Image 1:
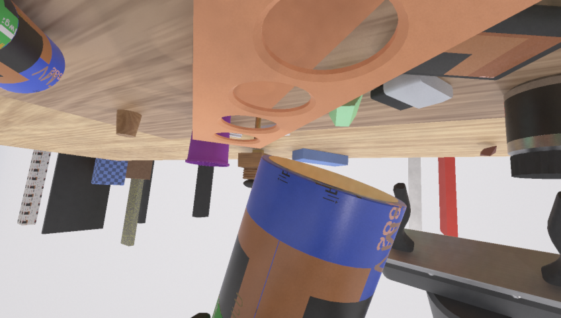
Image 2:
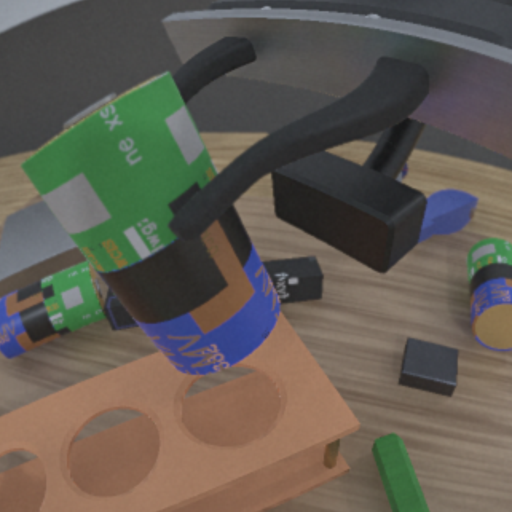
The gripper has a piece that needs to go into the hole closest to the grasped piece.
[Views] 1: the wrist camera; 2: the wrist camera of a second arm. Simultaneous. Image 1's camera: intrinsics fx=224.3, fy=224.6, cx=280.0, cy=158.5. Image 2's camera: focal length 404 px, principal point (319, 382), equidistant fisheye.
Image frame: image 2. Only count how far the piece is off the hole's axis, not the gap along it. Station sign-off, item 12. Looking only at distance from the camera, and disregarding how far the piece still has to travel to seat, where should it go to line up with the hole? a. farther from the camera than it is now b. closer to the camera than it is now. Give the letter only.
a

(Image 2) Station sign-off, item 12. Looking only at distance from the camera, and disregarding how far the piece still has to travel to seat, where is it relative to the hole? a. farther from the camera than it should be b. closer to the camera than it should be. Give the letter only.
b

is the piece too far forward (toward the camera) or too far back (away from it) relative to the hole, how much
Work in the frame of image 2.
too far forward, 1.2 mm

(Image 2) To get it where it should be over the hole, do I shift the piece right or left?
left

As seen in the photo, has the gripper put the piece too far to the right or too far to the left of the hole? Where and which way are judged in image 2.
It has put it too far to the right.

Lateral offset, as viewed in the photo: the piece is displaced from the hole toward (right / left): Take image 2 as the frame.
Right

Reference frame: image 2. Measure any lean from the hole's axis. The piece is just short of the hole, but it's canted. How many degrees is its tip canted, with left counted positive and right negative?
-18°
